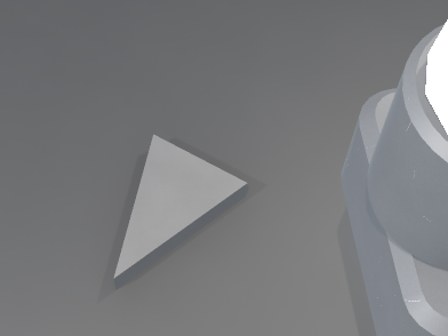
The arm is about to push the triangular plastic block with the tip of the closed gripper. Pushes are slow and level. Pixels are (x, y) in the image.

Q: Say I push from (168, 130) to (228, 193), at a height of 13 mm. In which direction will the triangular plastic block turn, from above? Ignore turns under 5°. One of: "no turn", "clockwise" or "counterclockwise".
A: clockwise
